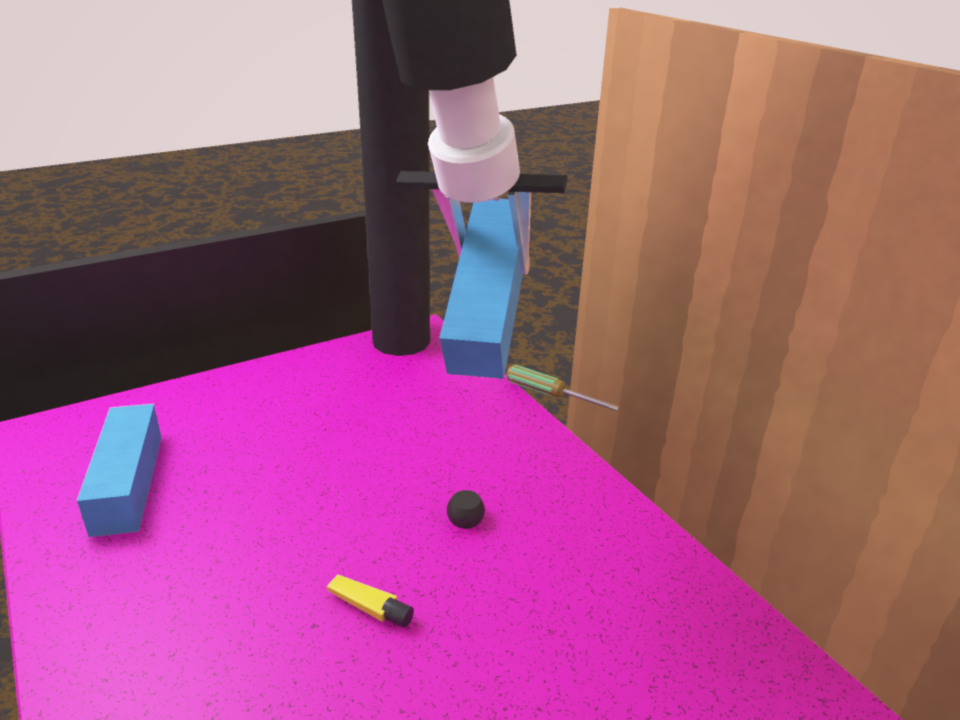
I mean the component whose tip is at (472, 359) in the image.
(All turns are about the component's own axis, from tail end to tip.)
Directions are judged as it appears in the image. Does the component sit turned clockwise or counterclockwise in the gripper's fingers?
Clockwise
